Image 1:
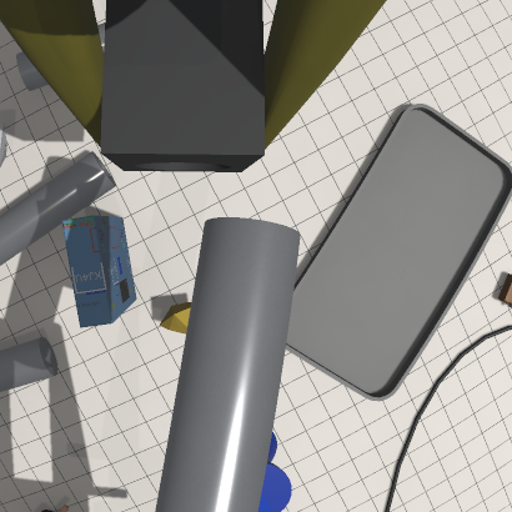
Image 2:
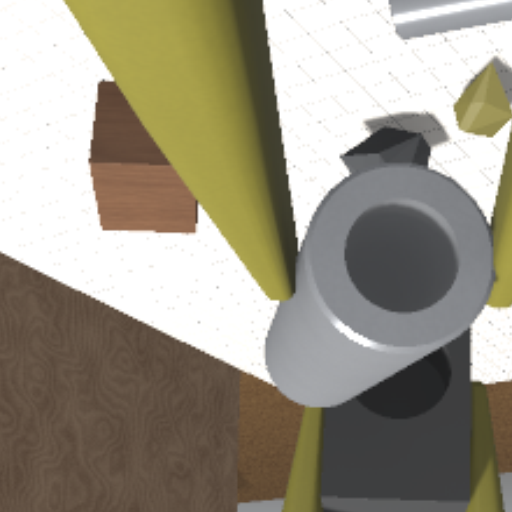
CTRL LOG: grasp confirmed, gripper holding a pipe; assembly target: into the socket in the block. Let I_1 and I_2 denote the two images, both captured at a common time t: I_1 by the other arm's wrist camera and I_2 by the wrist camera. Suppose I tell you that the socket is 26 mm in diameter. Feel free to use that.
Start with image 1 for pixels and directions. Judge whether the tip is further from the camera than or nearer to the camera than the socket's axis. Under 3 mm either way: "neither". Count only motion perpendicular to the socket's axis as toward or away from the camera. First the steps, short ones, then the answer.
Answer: Image 1: tip at (252, 230), socket at (183, 166)
Image 2: tip at (319, 352), socket at (399, 368)
Let g be the gap along the axis, d the offset away from image 1's camera, and s the offset to the right in image 1
s ≈ 18.8 mm
In image 1 it looks 16.6 mm out along the axis: 1.0 g + 0.08 d = 16.6
In image 2 it looks 2.5 mm out along the axis: 0.32 g + 0.94 d - 0.09 s = 2.5
Solving: g = 16.7 mm, d = -1.2 mm
Answer: neither
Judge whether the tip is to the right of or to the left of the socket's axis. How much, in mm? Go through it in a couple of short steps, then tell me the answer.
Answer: Tip at (252, 230), socket at (183, 166)
Gap along the axis ≈ 16.8 mm
Pushed straight in, it lands at (252, 166)
Its miss has a component of 69.8 px to the right
Scale that way ≈ 3.72 px/mm
Offset = 69.8 / 3.72 = 18.8 mm
Answer: Right, 18.8 mm
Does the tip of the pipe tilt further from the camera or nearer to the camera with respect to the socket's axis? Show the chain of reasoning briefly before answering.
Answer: If it were straight, the pipe would be seen about 91° from end-on
It's seen about 78° from end-on
Its rear end leans 91 - 78 = 13° nearer to the camera, so its tip points further from the camera
Answer: Further
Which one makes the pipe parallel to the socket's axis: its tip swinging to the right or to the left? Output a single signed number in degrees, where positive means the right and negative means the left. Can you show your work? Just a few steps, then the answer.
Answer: Tip at (252, 230)
50 mm back along its center line: (223, 417)
If it were straight, that would be at (248, 410)
The difference has a component of 26.6 px to the left
At about 3.79 px/mm, that's 26.6 / 3.79 = 7.0 mm
Its rear end leans asin(7.0 / 50) = 8° that way, so its tip points to the right
Answer: -8
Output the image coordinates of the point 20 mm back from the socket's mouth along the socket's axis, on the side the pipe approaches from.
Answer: (182, 241)
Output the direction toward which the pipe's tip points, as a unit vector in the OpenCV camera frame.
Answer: [0.16, -0.93, 0.32]
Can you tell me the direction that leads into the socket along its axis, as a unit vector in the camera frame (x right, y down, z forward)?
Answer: [0.01, -0.99, 0.11]
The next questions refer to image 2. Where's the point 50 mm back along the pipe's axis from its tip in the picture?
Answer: (345, 321)
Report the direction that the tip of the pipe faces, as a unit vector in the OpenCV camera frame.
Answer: [-0.15, 0.14, 0.98]
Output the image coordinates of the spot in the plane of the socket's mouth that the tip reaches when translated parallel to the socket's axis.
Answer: (322, 375)
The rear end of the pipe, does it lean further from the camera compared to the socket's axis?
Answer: No
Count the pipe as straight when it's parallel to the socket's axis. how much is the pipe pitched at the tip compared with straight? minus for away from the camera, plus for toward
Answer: -13°
